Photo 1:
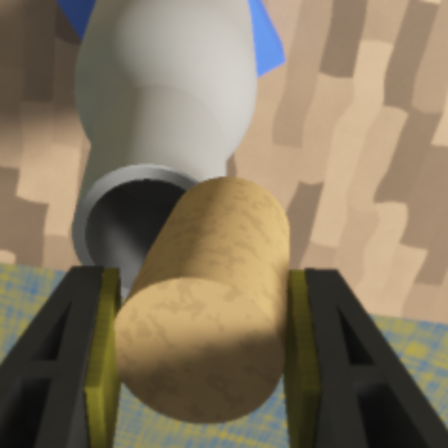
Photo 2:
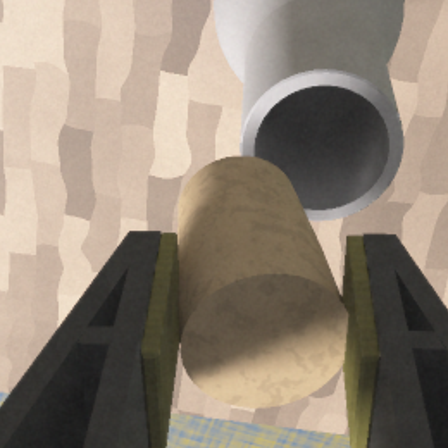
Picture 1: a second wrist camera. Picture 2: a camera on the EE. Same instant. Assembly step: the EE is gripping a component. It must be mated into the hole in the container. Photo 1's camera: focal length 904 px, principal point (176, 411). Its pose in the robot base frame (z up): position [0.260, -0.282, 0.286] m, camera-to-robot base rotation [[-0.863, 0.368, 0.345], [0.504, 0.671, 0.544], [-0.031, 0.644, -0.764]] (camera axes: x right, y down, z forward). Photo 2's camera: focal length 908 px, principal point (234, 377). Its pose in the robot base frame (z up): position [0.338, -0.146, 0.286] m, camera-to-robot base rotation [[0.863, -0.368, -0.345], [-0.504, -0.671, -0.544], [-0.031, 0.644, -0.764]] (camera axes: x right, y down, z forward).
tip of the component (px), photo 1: (229, 233)
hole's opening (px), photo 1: (149, 238)
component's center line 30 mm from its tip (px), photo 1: (203, 327)
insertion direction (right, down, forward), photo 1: [0.03, -0.64, 0.76]
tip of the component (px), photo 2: (237, 209)
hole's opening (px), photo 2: (321, 150)
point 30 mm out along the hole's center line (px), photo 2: (329, 240)
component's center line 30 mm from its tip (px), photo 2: (260, 314)
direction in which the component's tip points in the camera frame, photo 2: [-0.11, -0.66, 0.74]
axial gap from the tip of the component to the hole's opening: 10 mm
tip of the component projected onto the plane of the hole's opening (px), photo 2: (239, 183)
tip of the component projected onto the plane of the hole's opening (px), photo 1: (228, 207)
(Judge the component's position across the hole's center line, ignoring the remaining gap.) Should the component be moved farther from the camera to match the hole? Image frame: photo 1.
Yes
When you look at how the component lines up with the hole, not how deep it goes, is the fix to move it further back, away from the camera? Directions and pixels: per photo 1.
Yes
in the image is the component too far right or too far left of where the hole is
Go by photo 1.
too far right
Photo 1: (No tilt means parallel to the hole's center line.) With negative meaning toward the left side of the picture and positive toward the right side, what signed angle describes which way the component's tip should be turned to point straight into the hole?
-8°
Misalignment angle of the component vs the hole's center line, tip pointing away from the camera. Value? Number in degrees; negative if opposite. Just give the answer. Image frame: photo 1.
1
